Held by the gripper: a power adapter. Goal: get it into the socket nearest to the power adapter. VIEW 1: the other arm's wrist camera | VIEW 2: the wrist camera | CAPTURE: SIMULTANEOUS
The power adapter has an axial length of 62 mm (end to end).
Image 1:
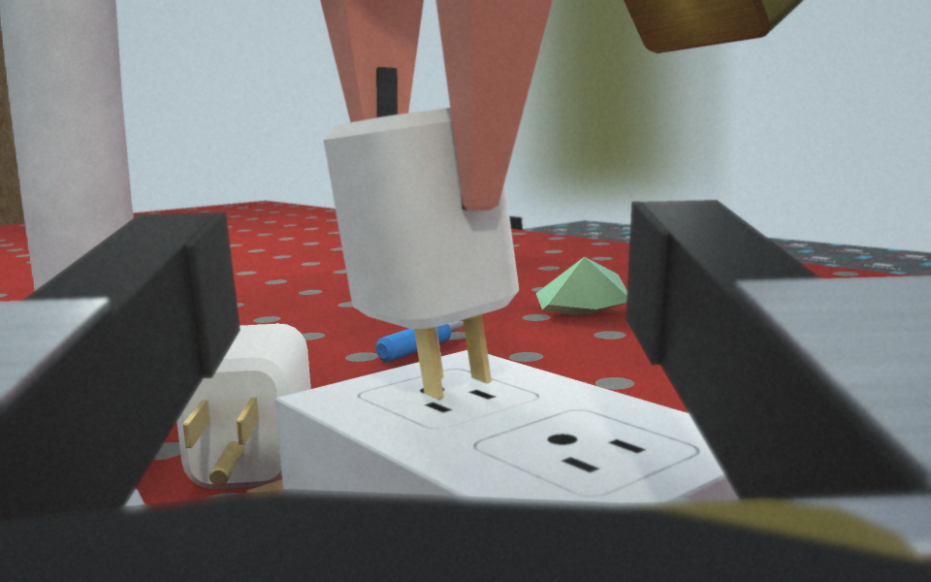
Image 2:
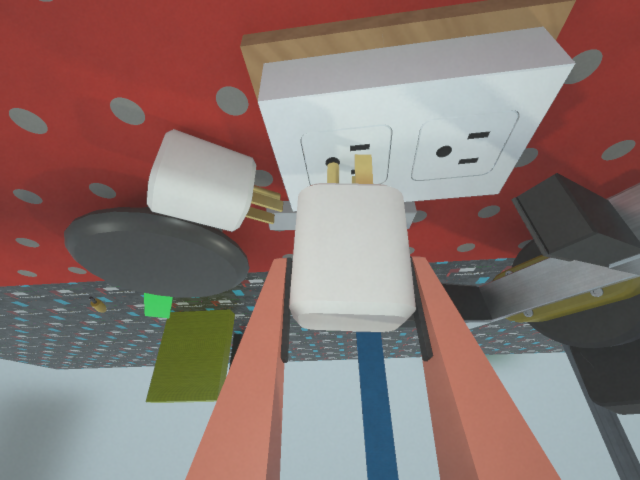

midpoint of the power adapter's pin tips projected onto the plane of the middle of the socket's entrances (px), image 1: [447, 395]
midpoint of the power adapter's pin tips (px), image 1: [447, 384]
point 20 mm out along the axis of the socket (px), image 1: [442, 311]
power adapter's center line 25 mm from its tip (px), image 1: [430, 279]
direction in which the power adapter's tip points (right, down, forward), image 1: [0.14, 0.97, 0.20]
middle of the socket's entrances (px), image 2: [347, 161]
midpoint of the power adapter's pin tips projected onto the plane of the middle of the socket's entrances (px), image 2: [347, 161]

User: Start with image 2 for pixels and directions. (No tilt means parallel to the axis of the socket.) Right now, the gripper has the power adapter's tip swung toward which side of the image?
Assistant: Right

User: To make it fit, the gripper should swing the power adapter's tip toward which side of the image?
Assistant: Left
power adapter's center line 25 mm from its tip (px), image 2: [348, 220]
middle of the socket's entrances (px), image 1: [447, 395]
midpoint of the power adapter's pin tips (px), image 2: [348, 166]

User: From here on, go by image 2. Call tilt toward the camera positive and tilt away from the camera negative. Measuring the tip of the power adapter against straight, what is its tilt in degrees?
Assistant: +5°

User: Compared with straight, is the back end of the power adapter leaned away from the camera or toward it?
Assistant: Away from the camera
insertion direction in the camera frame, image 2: [-0.02, -0.85, 0.53]

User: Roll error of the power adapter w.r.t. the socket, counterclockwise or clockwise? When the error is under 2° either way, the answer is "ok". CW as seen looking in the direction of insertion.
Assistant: clockwise

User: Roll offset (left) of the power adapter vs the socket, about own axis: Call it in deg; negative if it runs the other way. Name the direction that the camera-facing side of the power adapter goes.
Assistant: -6
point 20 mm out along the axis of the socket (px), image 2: [350, 199]
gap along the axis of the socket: 0.0027 m

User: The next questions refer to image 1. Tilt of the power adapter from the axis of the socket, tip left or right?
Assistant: right

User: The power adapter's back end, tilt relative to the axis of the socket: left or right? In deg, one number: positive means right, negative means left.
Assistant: -6
